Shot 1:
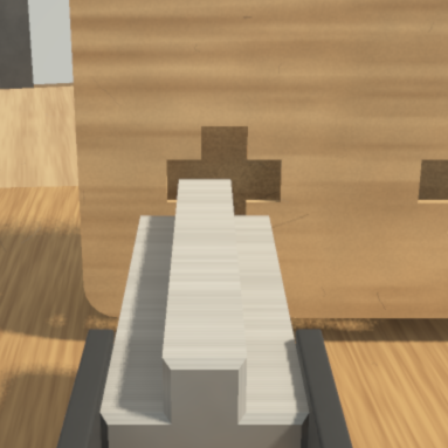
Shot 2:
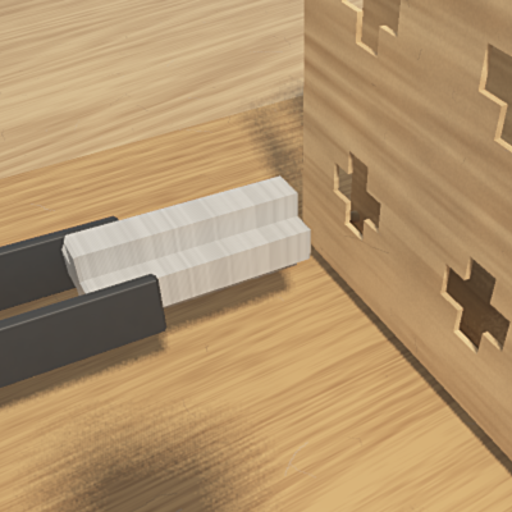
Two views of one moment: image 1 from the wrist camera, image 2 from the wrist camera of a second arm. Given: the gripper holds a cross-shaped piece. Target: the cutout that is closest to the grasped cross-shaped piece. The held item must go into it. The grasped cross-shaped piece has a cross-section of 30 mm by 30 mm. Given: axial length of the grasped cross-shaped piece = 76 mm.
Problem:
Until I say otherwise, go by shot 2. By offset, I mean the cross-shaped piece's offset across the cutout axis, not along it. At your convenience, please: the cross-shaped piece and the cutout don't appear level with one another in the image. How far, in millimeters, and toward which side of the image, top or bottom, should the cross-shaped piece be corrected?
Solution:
Toward the top, 1.3 mm
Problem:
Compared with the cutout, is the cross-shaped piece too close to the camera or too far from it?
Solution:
Too far
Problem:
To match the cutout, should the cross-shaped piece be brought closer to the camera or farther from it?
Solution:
Closer
